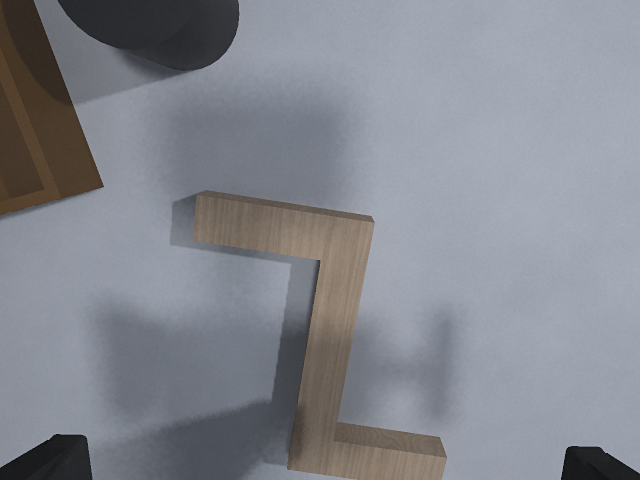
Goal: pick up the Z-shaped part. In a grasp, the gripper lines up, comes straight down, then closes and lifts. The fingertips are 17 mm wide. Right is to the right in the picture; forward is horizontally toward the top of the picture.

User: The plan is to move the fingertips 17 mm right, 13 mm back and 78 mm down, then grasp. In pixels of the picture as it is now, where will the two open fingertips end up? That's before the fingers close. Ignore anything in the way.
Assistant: (238, 355) and (500, 360)

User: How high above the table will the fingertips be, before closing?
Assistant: 6 mm

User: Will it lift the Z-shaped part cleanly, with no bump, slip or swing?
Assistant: Yes

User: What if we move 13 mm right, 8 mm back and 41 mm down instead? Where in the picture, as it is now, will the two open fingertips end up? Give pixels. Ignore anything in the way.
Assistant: (203, 397) and (531, 404)

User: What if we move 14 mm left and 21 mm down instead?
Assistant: (81, 413) and (465, 421)
